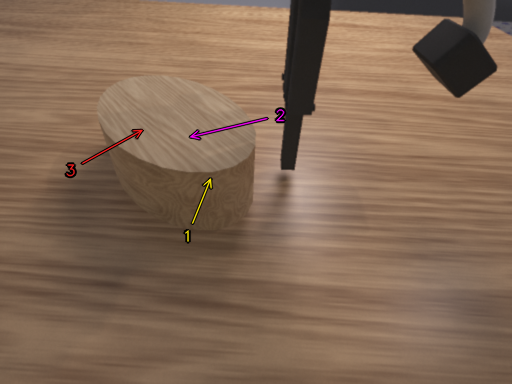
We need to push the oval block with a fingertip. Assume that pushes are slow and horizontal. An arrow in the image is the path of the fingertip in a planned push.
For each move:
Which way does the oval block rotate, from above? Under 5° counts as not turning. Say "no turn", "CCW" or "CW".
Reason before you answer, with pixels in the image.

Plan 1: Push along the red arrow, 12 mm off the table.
Center of mass: [177, 142]
Path: [82, 163] to [141, 130]
Looking along the push, its line passes 47 mm left of the center of mass.
Pushing on the left turns it clockwise.
Answer: CW
